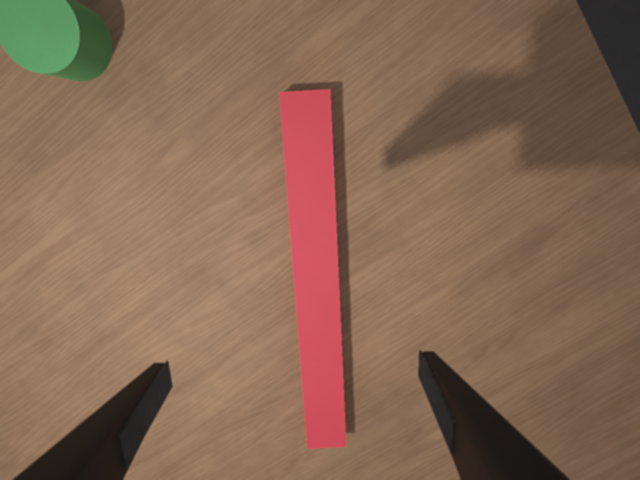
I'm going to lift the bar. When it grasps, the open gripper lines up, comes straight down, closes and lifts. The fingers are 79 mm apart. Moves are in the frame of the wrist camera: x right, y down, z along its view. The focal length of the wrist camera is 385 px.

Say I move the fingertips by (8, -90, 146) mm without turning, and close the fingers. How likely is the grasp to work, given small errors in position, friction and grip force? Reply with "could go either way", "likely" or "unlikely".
likely
